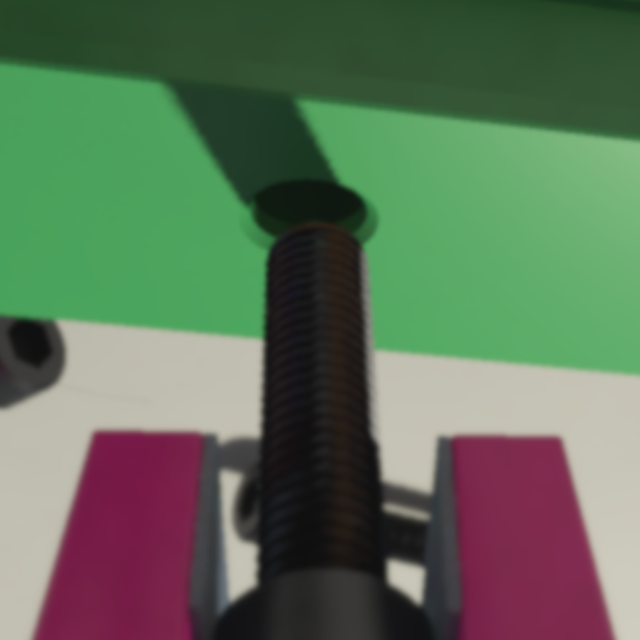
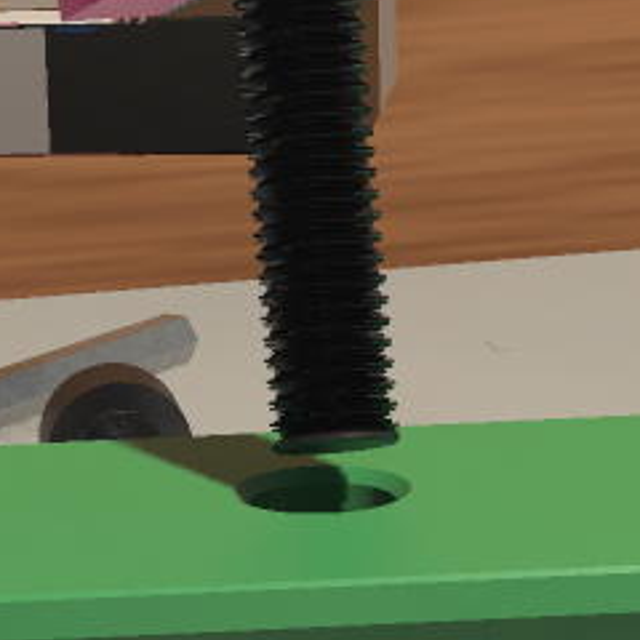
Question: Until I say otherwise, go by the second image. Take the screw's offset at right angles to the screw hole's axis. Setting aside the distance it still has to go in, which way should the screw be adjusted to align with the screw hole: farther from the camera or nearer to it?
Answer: Farther

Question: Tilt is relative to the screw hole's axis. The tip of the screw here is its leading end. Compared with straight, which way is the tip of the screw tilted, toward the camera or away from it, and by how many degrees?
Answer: Toward the camera, 20°

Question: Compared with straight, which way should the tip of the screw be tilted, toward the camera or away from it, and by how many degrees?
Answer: Away from the camera, 20°

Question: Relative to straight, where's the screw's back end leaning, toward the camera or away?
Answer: It's leaning away from the camera.

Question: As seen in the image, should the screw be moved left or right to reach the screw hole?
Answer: Left

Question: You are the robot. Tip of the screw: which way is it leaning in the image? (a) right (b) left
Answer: a
